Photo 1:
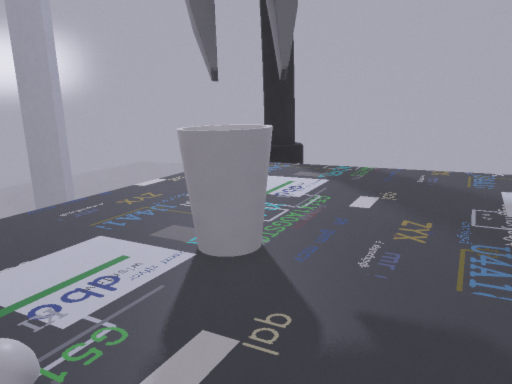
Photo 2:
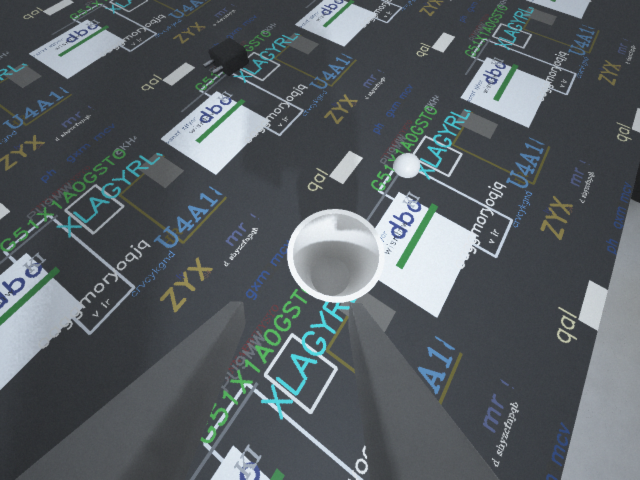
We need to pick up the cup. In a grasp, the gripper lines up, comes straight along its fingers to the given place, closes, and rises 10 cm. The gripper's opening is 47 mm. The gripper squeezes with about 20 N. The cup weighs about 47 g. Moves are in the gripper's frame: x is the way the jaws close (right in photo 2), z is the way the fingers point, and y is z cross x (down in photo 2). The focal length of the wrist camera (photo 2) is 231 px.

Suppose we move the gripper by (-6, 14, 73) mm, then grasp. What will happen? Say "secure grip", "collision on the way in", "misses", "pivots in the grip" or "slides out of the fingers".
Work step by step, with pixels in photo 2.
Open fingertips: (268, 267) and (329, 268)
Their height above the table: 53 mm
Way in: a finger hits the cup at (334, 302).
Answer: collision on the way in
